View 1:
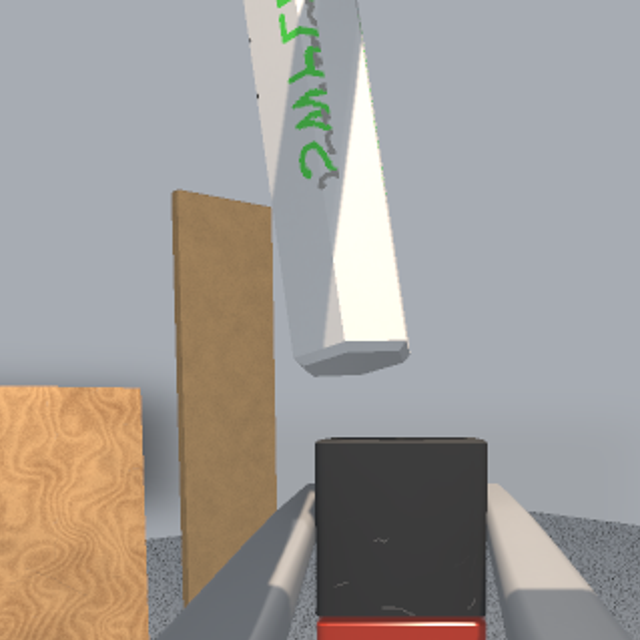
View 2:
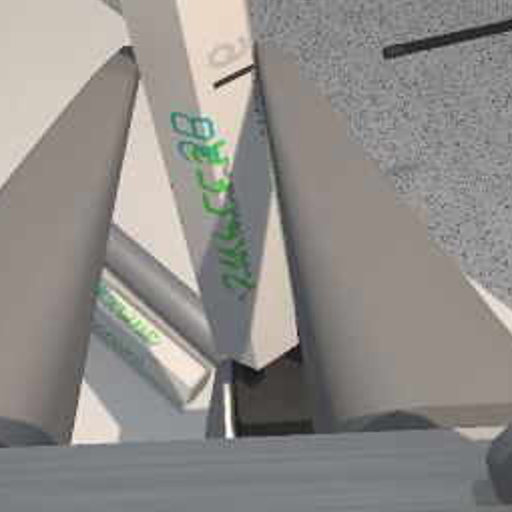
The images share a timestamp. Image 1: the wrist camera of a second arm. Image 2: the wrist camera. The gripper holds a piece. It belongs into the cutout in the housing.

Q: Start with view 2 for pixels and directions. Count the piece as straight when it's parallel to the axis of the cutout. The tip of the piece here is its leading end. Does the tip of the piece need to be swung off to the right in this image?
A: No.
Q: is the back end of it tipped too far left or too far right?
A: left
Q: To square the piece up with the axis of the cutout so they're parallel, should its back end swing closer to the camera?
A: yes
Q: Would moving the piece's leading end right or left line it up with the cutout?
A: right
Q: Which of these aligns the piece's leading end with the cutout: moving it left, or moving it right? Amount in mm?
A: right, 7.0 mm
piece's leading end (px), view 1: (355, 364)
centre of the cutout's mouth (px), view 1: (402, 438)
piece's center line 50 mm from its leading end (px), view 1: (308, 42)
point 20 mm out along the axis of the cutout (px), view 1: (402, 300)
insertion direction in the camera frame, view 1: [0.00, 1.00, 0.08]
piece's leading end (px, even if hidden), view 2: (256, 329)
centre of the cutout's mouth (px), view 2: (288, 356)
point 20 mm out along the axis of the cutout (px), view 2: (294, 310)
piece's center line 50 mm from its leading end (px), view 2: (218, 153)
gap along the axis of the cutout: 10.9 mm
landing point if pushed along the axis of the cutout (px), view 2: (254, 354)
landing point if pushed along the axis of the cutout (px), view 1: (355, 438)
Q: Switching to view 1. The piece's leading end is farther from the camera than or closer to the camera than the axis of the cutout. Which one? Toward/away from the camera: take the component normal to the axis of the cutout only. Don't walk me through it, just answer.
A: farther
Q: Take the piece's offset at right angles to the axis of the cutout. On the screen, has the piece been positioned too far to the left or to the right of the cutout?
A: It has been positioned too far to the left.
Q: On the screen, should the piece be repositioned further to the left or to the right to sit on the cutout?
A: It should be repositioned further to the right.
